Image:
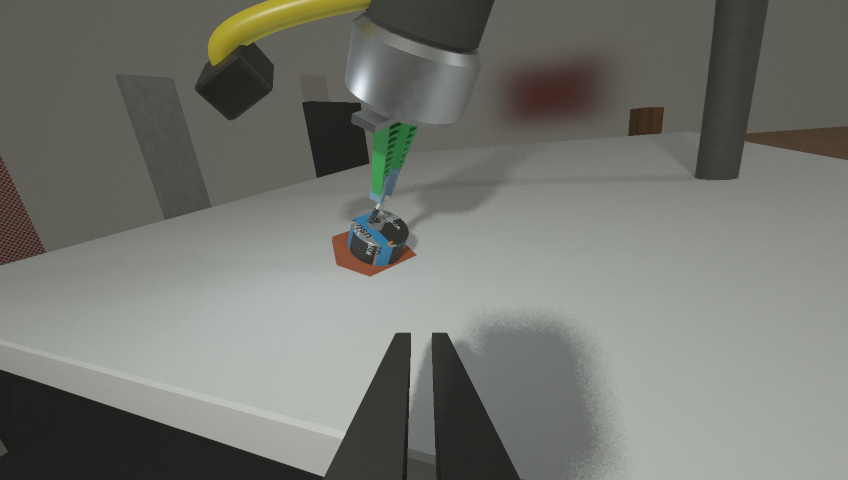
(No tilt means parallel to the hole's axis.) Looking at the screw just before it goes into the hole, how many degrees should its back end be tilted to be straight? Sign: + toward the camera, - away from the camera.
+32°
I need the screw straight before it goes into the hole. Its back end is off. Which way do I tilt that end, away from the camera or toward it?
Toward the camera.
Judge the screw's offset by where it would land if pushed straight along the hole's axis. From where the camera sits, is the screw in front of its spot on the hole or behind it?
in front
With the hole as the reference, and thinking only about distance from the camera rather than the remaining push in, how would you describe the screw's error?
Closer to the camera than the target
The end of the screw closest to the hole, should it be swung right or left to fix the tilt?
It should be swung right.
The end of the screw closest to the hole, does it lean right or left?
It leans left.
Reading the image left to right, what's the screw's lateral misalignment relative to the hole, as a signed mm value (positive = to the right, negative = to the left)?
-5.6 mm
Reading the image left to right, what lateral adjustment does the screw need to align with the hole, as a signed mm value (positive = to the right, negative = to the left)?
+5.6 mm
